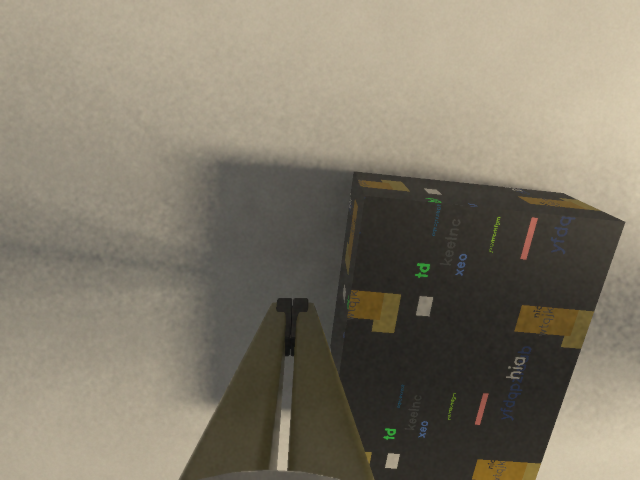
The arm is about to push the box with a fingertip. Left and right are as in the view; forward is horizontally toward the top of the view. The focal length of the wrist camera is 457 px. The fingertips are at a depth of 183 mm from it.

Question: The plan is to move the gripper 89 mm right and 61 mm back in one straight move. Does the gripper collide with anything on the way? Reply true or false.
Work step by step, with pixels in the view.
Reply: Path of the gripper's tip: [292, 306] to [492, 425]
Height above the table: 23 mm to 23 mm
After 10 mm, a finger hits the box at [342, 351].
Answer: true
